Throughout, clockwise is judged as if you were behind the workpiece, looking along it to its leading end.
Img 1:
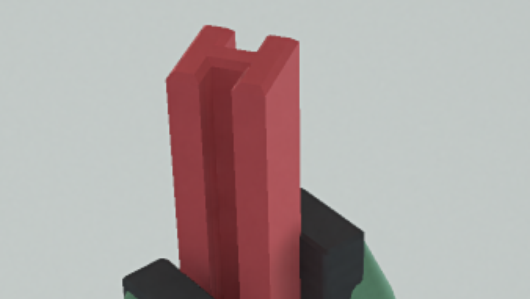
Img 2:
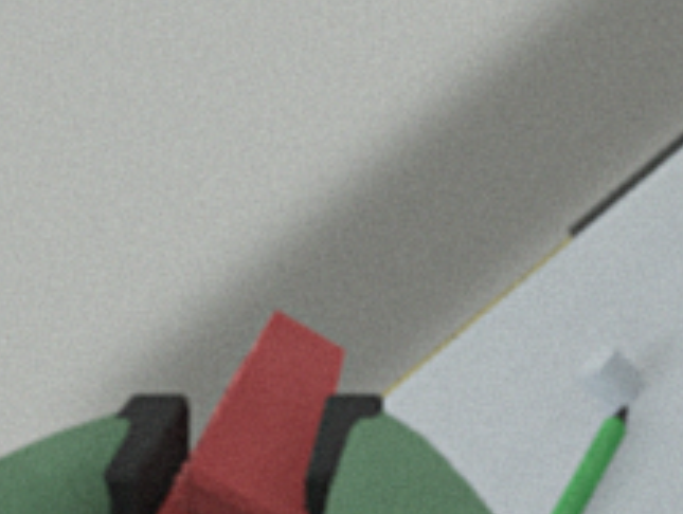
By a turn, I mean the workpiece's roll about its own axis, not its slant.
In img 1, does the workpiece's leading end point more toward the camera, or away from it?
toward
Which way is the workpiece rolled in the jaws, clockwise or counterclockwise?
clockwise
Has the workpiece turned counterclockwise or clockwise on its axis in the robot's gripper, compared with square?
clockwise
